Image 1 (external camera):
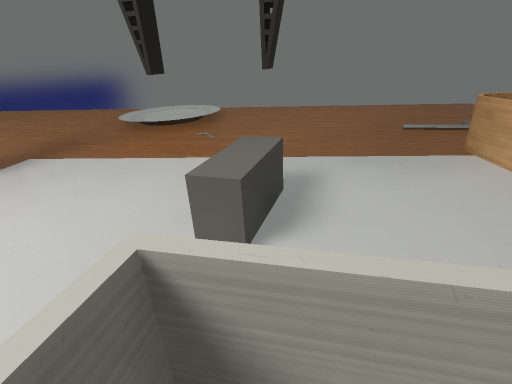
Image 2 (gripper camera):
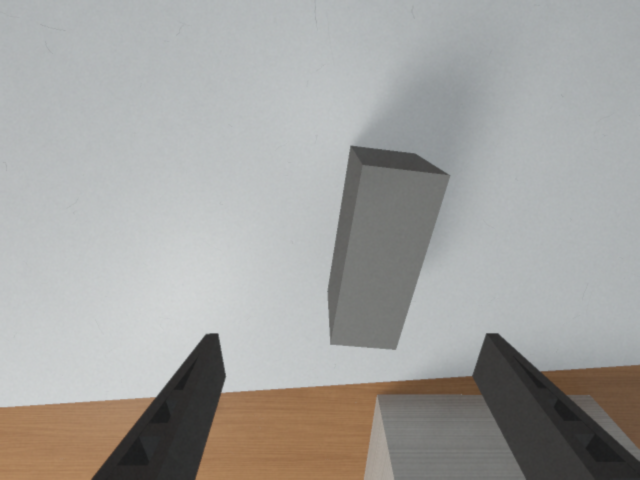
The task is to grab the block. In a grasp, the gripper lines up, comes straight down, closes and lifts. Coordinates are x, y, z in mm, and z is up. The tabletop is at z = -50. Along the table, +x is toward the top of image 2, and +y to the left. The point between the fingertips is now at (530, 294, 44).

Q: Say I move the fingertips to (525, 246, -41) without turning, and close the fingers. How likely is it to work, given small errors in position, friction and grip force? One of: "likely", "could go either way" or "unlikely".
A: unlikely

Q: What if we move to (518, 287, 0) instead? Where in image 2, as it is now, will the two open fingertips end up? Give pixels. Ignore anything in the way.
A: (271, 295) and (437, 296)

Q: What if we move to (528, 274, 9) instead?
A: (301, 286) and (484, 287)
